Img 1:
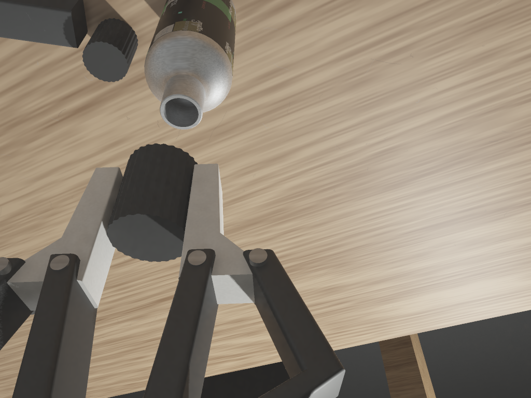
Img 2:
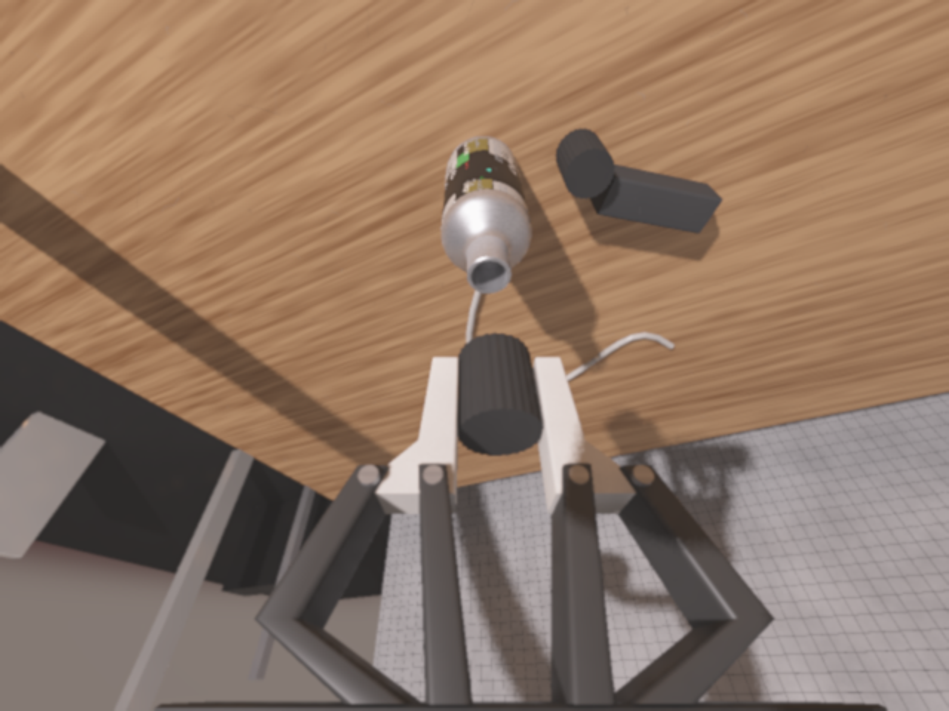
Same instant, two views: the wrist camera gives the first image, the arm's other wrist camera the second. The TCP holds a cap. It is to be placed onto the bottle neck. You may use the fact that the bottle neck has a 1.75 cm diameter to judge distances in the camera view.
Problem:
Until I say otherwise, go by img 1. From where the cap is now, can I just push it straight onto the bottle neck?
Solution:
Not yet. Tilt the cap's rear end 2.2° to the near side, pivoting on its leading end. Move the cap 2 mm right and 4 mm to the far side. Then push it straight on.
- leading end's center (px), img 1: (164, 170)
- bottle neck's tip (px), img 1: (181, 113)
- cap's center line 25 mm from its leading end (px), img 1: (151, 229)
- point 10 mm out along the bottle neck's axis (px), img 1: (178, 127)
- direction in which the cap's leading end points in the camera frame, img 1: [-0.01, -0.75, 0.66]
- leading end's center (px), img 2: (493, 359)
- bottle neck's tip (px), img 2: (489, 276)
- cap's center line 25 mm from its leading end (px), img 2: (499, 422)
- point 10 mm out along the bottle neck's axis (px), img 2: (490, 292)
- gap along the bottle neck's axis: 40 mm
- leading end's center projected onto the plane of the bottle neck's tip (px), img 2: (488, 285)
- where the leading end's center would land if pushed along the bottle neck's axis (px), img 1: (178, 103)
